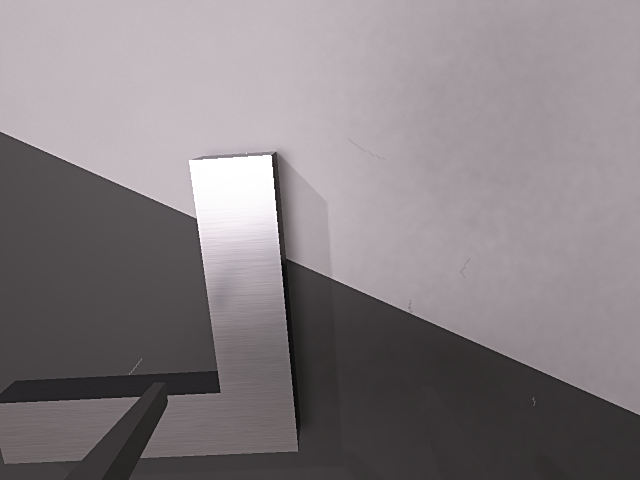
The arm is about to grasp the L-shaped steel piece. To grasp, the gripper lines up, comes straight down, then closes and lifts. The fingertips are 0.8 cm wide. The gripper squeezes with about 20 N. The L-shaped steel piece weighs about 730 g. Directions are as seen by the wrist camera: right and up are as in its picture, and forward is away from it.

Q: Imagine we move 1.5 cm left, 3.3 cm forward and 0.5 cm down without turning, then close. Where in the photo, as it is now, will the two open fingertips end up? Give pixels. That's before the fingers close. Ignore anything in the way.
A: (154, 376) and (359, 379)

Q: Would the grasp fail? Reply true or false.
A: true
